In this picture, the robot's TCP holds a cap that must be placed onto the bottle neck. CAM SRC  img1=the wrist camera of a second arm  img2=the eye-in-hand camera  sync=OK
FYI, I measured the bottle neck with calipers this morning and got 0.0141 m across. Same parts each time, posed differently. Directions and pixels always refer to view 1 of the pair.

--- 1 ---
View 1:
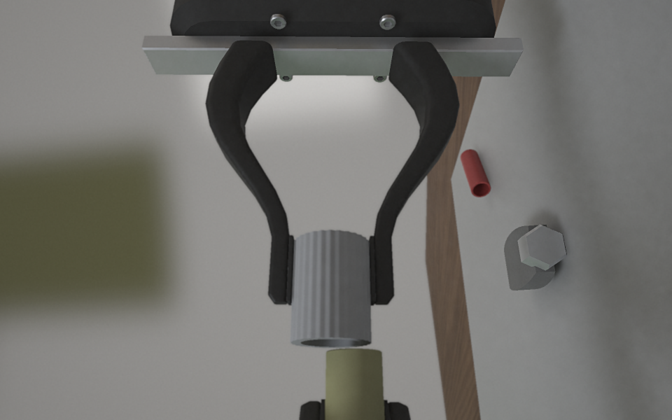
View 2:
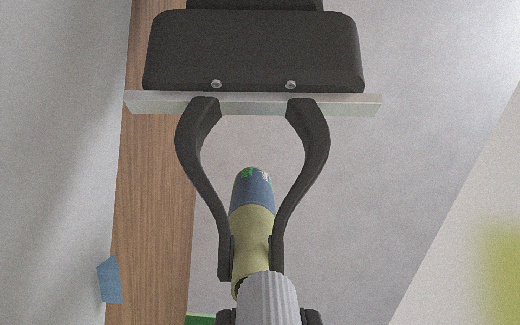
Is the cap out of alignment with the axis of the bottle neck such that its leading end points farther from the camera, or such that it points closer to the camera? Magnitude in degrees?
0 deg
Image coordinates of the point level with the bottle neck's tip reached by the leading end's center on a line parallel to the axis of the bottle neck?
[330, 351]

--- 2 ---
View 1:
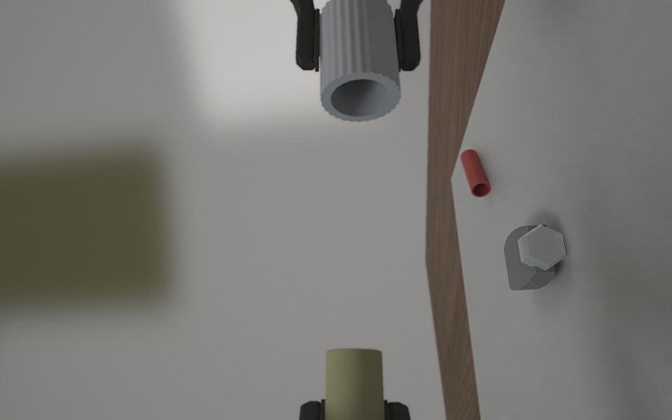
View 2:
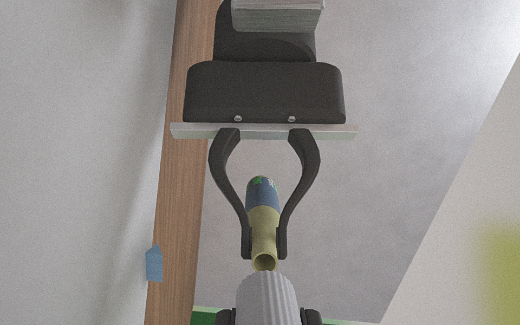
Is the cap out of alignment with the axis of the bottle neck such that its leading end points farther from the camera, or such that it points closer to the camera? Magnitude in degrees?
0 deg
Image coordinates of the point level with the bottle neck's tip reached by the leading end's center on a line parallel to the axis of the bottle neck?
[365, 338]

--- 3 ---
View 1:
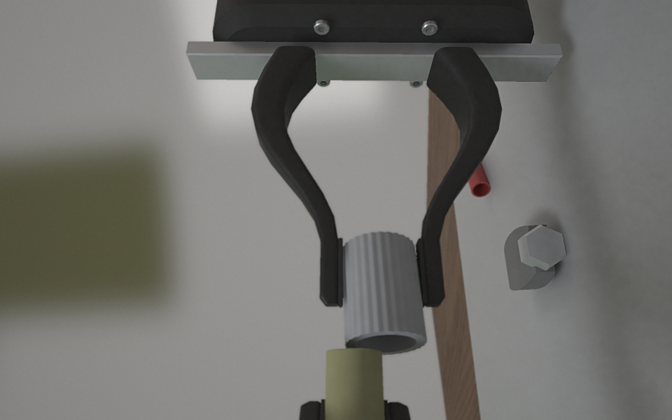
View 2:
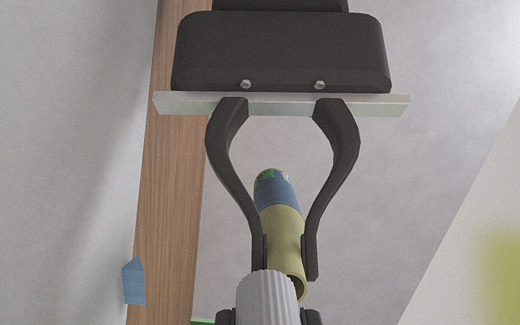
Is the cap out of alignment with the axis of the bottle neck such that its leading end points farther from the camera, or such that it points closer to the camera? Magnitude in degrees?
Closer, 9 deg
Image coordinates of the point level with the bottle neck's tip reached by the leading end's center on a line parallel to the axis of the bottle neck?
[386, 351]

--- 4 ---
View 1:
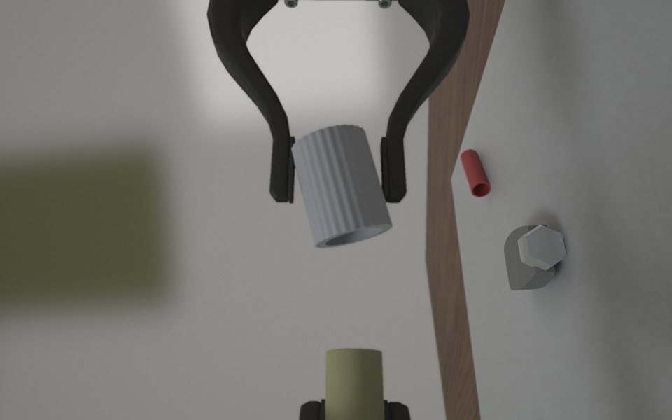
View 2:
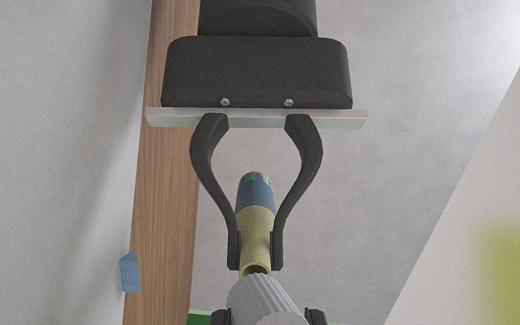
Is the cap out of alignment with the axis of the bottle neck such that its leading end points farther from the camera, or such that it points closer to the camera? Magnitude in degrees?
Farther, 10 deg
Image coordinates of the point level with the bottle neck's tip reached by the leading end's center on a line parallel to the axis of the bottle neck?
[355, 347]

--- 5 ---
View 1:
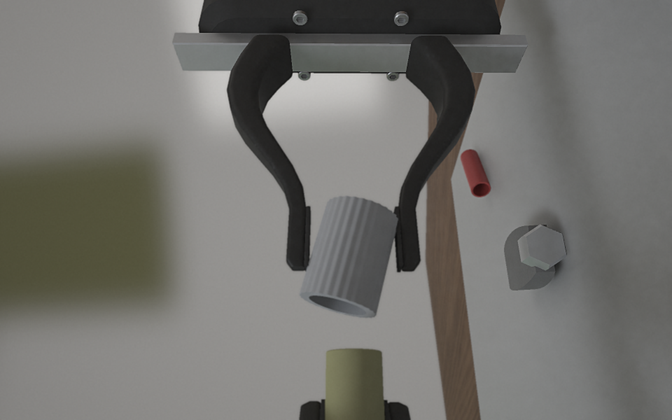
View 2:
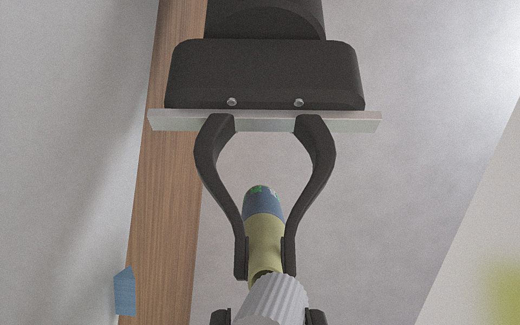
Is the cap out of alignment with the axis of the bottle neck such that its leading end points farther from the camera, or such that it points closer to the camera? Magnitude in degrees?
0 deg
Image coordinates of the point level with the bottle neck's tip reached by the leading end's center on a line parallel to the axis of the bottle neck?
[337, 351]
